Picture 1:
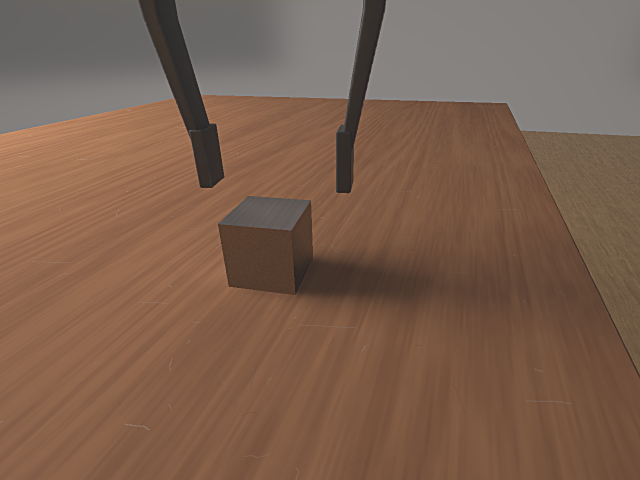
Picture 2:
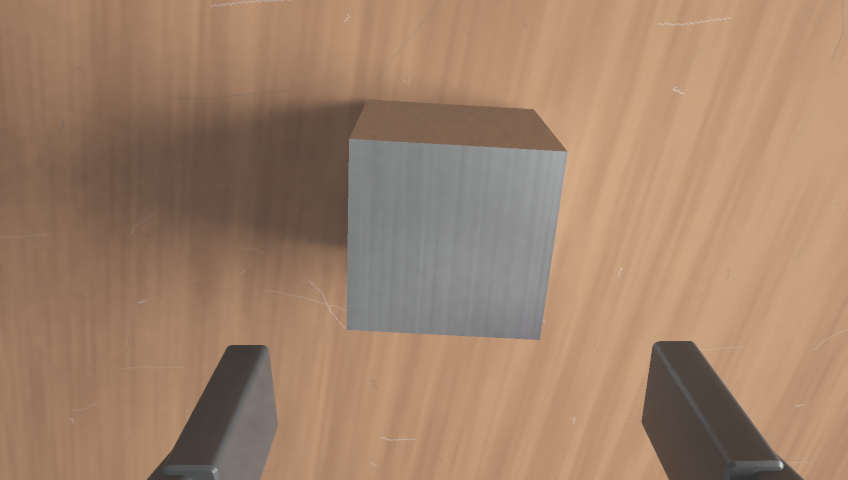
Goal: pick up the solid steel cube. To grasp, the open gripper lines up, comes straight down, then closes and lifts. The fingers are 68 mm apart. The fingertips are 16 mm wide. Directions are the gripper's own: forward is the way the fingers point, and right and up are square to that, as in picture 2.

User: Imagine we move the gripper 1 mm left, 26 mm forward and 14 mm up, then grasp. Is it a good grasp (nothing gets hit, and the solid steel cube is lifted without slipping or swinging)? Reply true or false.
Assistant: true

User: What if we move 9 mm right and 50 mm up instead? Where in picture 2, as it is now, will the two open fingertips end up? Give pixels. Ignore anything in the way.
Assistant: (296, 115) and (741, 110)

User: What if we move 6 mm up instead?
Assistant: (270, 358) and (650, 354)
